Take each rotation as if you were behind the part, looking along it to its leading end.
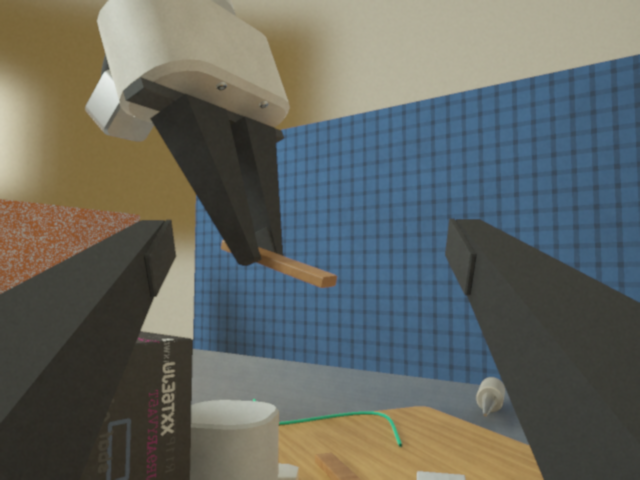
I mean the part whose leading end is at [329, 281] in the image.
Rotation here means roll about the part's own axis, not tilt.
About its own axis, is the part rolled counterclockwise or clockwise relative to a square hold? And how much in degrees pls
clockwise, 4°
